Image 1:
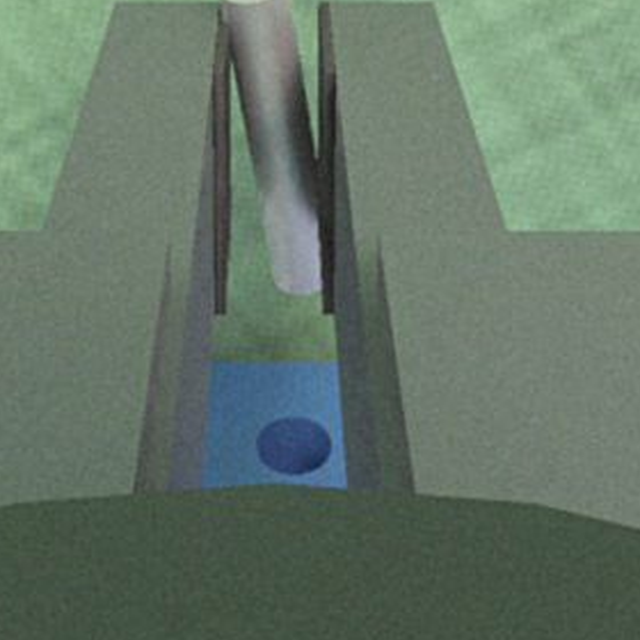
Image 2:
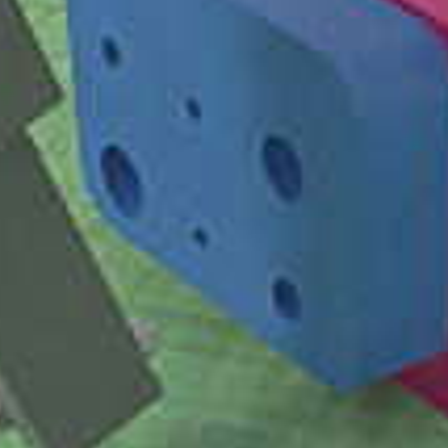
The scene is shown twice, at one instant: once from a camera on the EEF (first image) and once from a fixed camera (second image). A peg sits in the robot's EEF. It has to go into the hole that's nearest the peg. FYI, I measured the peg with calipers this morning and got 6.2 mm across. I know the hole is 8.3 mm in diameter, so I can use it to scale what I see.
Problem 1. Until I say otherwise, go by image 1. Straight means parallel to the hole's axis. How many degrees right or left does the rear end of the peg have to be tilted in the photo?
8° right.
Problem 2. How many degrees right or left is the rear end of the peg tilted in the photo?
8° left.
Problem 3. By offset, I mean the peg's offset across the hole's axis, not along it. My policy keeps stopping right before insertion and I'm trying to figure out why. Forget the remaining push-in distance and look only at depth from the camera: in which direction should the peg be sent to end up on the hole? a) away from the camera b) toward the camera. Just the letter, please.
a
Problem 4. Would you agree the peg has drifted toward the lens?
Yes
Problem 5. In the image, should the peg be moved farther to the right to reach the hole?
No
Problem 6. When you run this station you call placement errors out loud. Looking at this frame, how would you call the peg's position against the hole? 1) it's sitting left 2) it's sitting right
2
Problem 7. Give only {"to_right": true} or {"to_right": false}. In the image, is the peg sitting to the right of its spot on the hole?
{"to_right": true}
